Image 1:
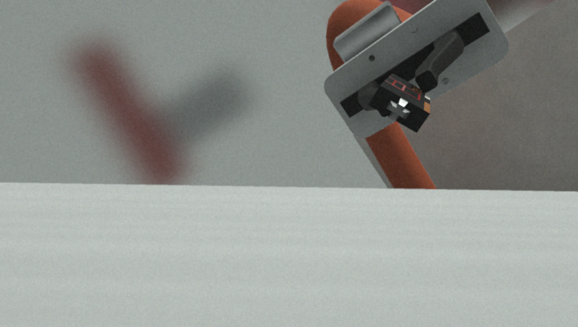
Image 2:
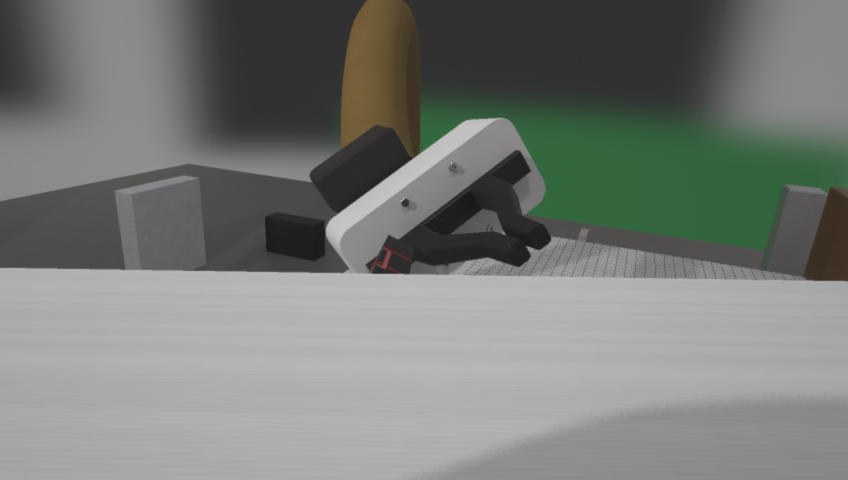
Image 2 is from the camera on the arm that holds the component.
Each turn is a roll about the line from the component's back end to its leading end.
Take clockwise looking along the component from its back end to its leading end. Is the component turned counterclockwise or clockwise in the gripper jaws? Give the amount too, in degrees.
28 degrees clockwise
